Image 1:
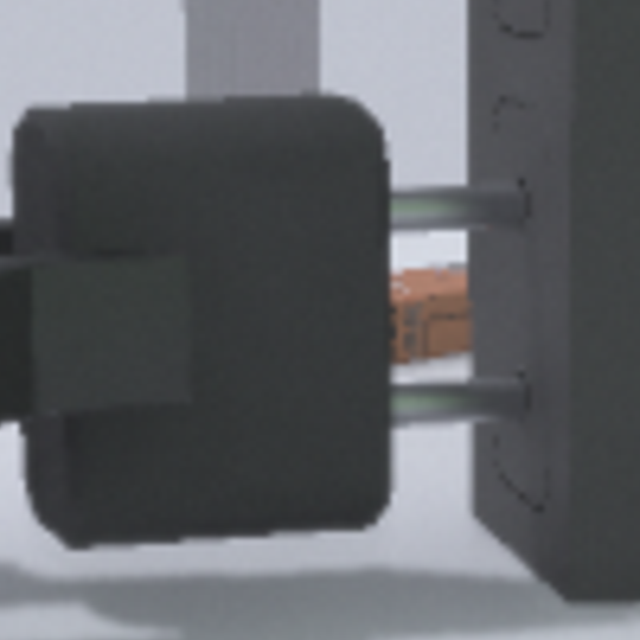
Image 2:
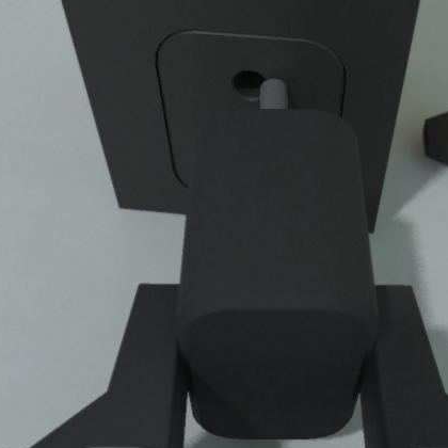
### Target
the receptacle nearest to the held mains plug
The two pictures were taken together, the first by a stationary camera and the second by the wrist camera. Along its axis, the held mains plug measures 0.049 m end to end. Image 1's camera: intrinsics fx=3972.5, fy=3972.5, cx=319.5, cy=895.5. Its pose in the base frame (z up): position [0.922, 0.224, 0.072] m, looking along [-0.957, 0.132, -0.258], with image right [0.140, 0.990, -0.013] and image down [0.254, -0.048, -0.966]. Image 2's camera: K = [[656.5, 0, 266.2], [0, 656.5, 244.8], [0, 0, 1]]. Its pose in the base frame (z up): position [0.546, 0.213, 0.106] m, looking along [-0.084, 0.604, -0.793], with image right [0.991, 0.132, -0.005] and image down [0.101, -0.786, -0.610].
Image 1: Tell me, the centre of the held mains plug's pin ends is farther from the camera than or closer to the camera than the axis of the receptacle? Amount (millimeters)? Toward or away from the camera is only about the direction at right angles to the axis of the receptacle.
Closer, 3.9 mm
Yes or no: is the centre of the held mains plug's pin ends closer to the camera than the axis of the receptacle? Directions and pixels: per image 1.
Yes
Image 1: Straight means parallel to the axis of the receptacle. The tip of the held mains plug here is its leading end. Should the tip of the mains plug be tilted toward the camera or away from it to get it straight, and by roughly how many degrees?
Toward the camera, 8°
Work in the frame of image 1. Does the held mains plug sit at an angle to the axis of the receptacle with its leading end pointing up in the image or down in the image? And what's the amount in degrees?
Up, 1°
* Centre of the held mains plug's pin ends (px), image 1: x=523, y=301
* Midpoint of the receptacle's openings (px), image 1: x=520, y=302
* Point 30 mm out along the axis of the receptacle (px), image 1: x=220, y=311
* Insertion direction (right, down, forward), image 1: [0.99, -0.05, 0.13]
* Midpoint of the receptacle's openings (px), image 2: x=251, y=128
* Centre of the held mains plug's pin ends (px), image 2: x=272, y=130
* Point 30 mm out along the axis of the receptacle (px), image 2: x=222, y=264
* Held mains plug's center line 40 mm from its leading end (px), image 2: x=274, y=328
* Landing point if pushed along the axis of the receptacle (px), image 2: x=272, y=128
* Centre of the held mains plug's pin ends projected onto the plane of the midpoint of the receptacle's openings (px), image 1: x=527, y=301
